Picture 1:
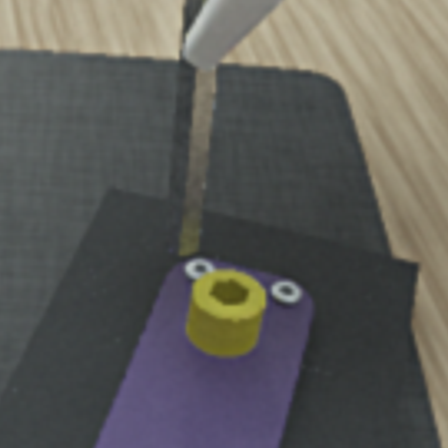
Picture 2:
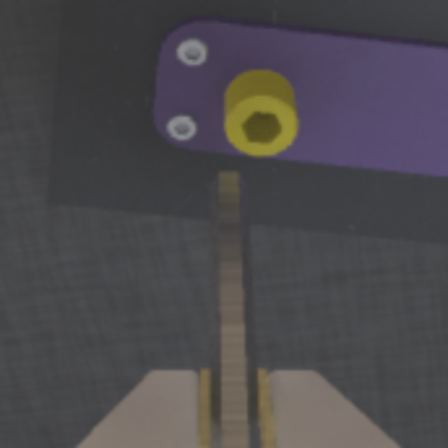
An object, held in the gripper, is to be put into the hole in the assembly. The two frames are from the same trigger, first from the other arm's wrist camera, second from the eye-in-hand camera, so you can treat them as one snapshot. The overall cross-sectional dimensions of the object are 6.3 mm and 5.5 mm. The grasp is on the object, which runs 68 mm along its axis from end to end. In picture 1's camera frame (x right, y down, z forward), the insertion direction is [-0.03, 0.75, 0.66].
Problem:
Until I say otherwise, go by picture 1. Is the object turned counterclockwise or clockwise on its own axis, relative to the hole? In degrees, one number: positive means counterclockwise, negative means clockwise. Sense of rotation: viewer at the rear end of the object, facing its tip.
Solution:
7
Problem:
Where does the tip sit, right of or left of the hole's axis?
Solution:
left
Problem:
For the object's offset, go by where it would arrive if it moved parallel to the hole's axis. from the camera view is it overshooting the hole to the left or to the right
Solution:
to the left
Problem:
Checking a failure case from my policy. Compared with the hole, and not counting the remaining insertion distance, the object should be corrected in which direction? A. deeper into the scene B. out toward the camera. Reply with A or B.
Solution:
B
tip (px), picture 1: (181, 246)
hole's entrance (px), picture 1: (229, 292)
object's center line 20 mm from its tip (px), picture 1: (191, 143)
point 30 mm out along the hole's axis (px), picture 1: (257, 136)
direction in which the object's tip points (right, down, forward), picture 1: [0.01, 0.75, 0.66]
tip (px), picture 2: (228, 184)
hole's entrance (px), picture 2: (261, 127)
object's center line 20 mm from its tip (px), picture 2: (230, 273)
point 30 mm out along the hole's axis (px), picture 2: (271, 254)
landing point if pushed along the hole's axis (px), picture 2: (228, 171)
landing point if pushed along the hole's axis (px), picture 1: (178, 262)
